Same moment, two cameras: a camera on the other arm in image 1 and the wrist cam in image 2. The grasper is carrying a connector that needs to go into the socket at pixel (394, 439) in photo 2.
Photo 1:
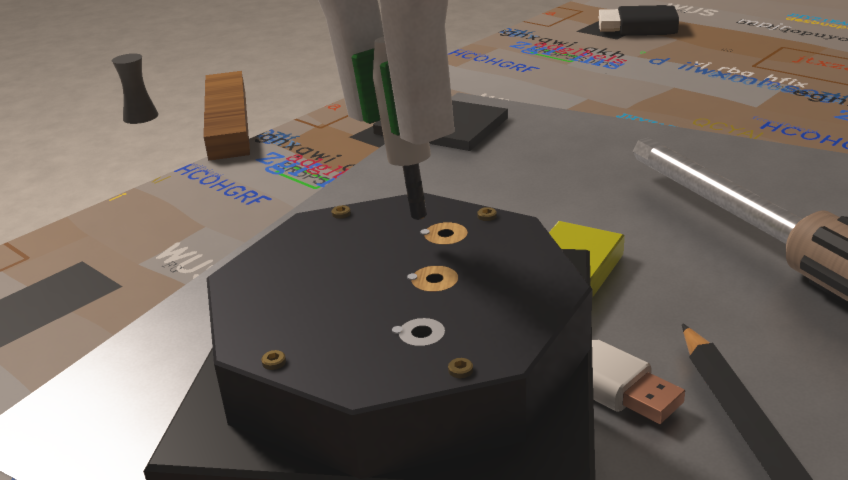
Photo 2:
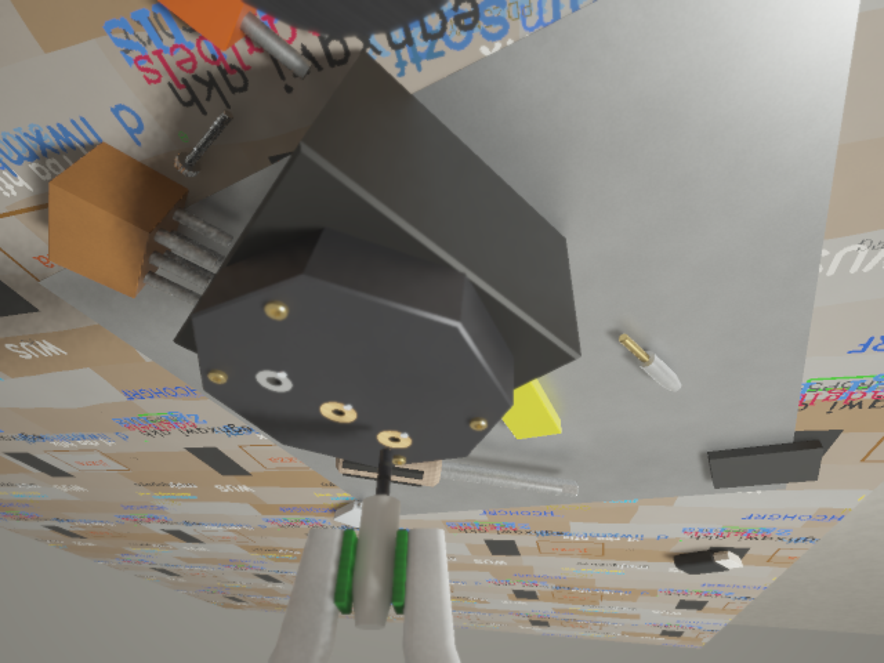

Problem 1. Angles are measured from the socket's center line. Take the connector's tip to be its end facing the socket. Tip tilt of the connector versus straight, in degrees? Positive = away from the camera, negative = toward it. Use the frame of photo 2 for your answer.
+3°
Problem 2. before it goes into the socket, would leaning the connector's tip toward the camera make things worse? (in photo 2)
no
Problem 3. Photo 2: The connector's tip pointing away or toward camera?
away
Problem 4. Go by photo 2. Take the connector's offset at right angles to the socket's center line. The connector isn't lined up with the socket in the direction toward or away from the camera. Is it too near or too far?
Too near
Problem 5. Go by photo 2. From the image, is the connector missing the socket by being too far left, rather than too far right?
Yes
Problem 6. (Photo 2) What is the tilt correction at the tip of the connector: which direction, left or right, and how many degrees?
Right, 6°
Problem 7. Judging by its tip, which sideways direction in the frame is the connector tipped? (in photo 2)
Left
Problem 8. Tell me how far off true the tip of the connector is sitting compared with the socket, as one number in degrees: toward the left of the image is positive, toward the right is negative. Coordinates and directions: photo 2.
6°
